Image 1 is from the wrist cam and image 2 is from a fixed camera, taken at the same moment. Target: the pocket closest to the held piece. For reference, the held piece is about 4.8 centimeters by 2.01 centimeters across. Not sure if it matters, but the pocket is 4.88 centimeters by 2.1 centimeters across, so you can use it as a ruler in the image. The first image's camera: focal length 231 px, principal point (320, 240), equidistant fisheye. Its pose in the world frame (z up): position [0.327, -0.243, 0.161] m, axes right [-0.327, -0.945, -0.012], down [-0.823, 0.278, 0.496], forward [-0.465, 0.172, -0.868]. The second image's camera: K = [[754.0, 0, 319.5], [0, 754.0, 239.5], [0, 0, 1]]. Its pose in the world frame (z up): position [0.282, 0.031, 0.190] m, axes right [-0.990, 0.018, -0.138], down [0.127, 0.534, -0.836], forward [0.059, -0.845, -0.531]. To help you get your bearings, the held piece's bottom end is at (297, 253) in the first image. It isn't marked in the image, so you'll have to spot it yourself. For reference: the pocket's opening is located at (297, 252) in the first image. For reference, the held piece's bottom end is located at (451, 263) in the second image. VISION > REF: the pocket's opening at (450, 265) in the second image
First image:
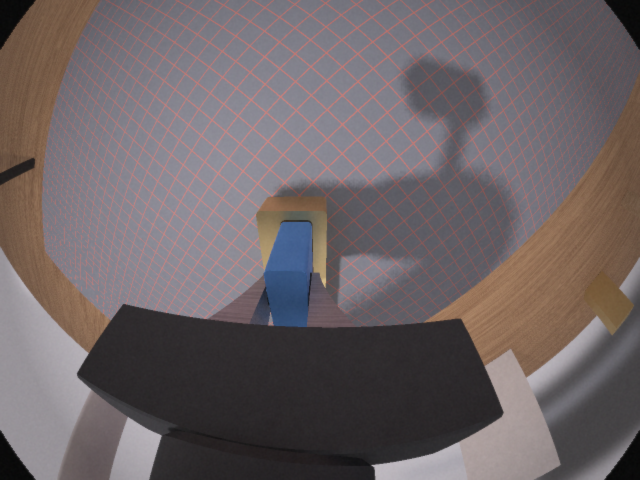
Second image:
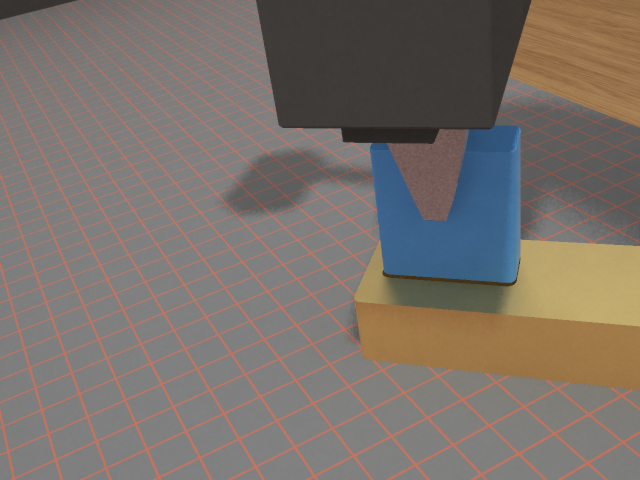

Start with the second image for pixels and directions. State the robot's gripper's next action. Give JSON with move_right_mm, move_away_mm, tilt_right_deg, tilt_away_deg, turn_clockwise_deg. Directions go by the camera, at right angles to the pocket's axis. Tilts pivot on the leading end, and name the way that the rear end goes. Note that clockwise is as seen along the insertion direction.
{"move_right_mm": -0.3, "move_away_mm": 0.1, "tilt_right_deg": 0, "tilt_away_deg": 0, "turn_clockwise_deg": 0}
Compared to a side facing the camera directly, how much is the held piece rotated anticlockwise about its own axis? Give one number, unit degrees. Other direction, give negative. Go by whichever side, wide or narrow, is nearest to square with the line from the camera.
-11.6
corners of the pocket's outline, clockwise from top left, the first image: (279, 220), (312, 220), (313, 279), (285, 279)
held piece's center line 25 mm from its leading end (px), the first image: (293, 276)
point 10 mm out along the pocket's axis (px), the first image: (296, 260)
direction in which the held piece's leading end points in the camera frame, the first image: [0.01, -0.50, 0.87]
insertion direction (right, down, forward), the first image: [0.01, -0.50, 0.87]
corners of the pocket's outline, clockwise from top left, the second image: (393, 245), (521, 253), (515, 287), (380, 276)
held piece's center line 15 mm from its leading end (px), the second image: (449, 228)
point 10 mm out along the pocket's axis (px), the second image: (449, 242)
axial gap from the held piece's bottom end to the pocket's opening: 1.0 mm
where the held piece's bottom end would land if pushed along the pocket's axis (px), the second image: (451, 265)
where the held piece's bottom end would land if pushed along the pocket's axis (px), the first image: (297, 252)
